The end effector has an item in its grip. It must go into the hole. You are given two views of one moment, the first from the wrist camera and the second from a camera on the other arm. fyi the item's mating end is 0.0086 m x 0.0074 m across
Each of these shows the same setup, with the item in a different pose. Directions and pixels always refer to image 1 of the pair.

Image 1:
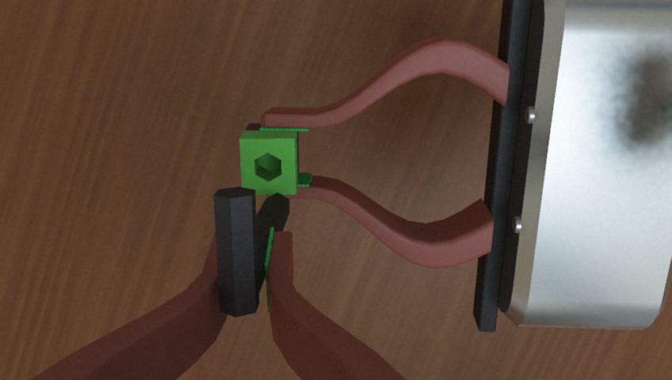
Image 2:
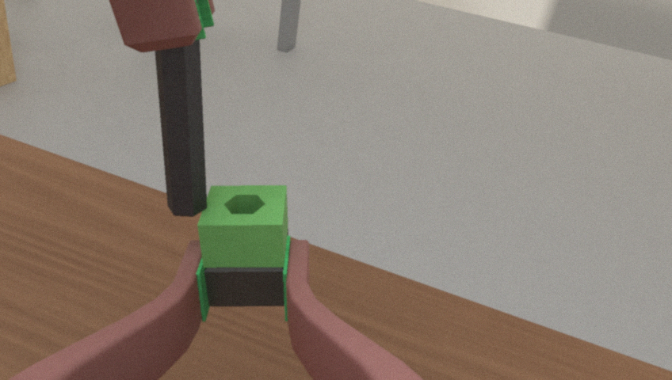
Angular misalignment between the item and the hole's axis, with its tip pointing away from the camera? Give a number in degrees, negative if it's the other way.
2.4

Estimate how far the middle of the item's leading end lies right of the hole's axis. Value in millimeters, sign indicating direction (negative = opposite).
6.1

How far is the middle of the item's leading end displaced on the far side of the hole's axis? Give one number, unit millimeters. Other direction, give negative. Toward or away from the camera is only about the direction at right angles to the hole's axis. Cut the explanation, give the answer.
10.8
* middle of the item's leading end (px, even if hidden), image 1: [277, 205]
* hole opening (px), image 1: [268, 167]
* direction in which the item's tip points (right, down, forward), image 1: [0.04, -0.26, 0.96]
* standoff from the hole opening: 0.4 mm

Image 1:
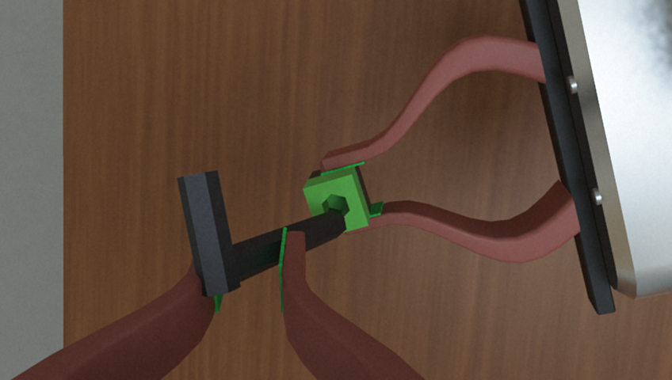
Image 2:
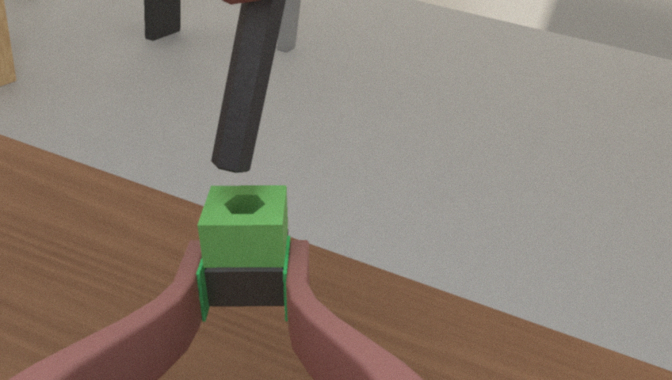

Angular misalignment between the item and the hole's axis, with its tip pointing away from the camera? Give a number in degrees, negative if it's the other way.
2.4

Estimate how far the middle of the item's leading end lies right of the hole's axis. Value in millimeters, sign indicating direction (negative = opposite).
1.4

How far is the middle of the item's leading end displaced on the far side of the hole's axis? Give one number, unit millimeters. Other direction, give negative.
2.0
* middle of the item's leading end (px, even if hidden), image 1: [335, 223]
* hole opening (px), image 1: [335, 207]
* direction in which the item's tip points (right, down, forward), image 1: [0.43, -0.11, 0.90]
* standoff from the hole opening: 9.2 mm

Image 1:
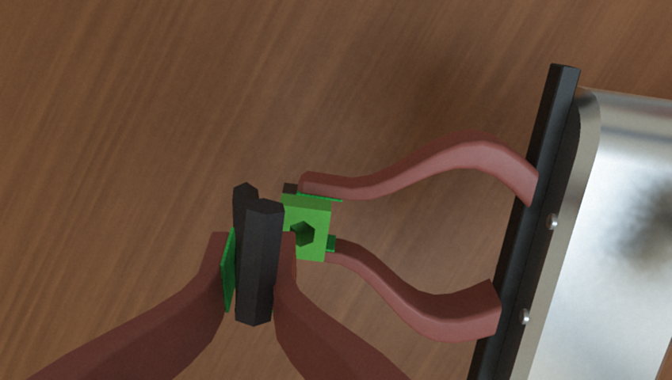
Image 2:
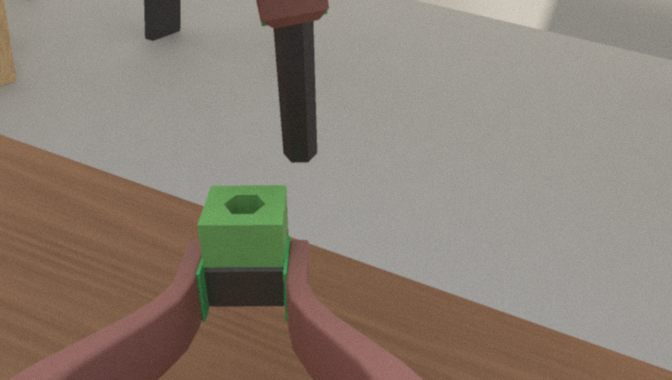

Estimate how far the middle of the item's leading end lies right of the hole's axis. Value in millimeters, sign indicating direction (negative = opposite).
-20.2

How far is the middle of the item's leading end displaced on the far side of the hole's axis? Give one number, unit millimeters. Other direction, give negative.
-9.7
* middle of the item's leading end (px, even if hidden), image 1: [244, 194]
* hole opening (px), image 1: [301, 234]
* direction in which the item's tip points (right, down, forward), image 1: [-0.18, -0.35, 0.92]
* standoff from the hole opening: 2.6 mm
